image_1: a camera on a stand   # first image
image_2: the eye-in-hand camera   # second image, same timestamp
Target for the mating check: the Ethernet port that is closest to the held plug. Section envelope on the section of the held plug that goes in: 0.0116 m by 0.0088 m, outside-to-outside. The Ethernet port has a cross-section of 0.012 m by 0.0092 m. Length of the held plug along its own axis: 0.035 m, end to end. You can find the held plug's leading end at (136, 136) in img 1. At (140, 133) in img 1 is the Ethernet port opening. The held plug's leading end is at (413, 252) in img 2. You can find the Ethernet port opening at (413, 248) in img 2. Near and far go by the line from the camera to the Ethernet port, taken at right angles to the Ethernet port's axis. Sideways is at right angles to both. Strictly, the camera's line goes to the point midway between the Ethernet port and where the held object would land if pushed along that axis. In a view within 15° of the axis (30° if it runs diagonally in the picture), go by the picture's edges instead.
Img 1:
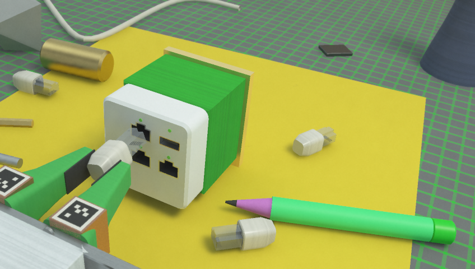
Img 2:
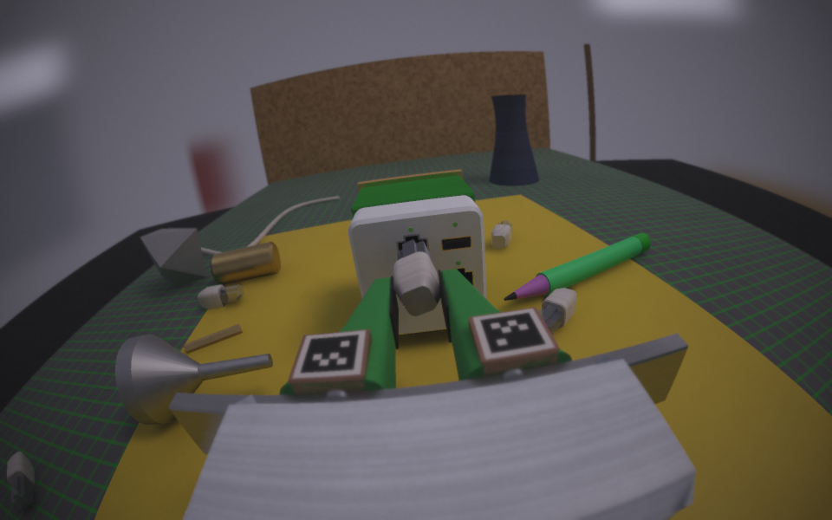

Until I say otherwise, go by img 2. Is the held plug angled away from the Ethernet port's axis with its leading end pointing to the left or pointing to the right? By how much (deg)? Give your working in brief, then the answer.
Leading end at (413, 252)
30 mm back along its center line: (418, 293)
If it were straight, that would be at (416, 287)
The difference has a component of 1.1 px to the right
At about 3.0 px/mm, that's 1.1 / 3.0 = 0.4 mm
Its back end leans asin(0.4 / 30) = 1° that way, so its leading end points to the left
Final answer: Left, 1°
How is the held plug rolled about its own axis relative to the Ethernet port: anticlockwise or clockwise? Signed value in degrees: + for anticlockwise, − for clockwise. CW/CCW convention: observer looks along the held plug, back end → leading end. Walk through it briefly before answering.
Across its leading end, its midline runs from (400, 257) to (426, 246)
Matched to the Ethernet port, that would run from (399, 254) to (427, 250)
So it's rolled about 18° anticlockwise
Final answer: +18
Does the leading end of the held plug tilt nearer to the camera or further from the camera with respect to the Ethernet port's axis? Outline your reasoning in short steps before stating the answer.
If it were straight, the held plug would be seen about 23° from end-on
It's seen about 28° from end-on
Its back end leans 28 - 23 = 5° further from the camera, so its leading end points nearer to the camera
Final answer: Nearer
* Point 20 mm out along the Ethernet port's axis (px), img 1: (118, 150)
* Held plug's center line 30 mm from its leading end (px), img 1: (102, 167)
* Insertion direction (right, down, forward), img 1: [0.43, -0.45, 0.78]
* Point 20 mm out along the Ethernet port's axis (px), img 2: (414, 269)
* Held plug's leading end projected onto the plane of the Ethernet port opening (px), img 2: (413, 248)
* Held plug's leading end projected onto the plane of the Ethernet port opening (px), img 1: (140, 133)
